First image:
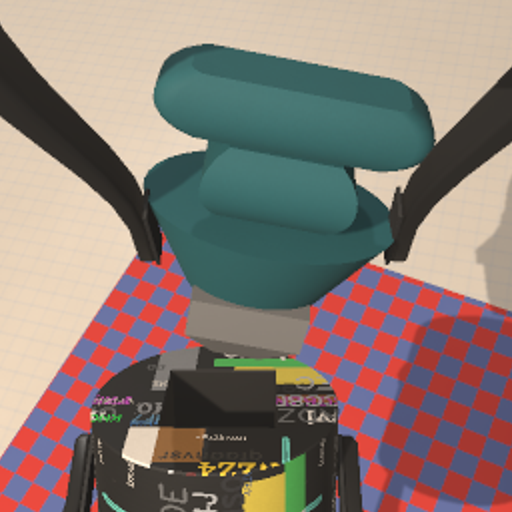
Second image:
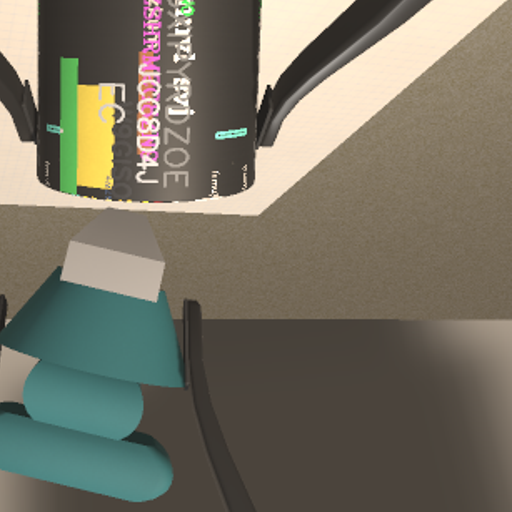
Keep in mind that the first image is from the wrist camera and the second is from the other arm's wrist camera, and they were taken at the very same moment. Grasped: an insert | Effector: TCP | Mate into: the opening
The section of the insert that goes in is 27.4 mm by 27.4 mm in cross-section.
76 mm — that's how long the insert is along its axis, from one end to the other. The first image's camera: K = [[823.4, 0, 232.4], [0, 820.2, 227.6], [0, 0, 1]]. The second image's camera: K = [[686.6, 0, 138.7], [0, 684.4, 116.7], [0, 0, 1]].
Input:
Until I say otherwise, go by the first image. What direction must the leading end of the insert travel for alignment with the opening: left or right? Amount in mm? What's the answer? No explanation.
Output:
Left, 5 mm
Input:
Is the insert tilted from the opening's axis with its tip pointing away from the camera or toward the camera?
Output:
Away
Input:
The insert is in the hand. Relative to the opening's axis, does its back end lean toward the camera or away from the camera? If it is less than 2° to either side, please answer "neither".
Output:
Toward
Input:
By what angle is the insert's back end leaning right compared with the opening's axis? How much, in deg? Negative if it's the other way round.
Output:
11
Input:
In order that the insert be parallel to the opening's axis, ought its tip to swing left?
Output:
No
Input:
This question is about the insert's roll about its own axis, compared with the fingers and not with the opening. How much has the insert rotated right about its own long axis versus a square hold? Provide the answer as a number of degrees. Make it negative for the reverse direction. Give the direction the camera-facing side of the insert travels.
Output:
-2
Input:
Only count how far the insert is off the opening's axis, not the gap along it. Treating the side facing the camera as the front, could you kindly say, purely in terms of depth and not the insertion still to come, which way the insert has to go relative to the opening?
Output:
Toward the front
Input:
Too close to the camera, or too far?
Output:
Too far.
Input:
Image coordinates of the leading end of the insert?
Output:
(236, 339)
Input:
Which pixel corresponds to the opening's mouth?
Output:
(220, 396)
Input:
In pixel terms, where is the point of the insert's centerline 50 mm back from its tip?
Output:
(276, 181)
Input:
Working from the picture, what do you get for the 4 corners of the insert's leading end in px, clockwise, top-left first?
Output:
(216, 319), (260, 327), (258, 359), (212, 351)
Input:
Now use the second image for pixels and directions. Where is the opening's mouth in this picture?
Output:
(141, 175)
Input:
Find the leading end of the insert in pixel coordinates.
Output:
(126, 212)
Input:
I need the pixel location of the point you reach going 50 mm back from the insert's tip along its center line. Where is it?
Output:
(87, 382)
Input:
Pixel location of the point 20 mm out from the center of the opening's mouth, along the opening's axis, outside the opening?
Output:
(140, 242)
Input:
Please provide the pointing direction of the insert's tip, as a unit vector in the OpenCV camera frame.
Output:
[0.22, -0.95, 0.20]
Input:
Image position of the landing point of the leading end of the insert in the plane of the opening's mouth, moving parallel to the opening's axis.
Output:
(127, 170)
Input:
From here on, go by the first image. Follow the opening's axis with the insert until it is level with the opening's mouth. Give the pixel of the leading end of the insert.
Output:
(237, 383)
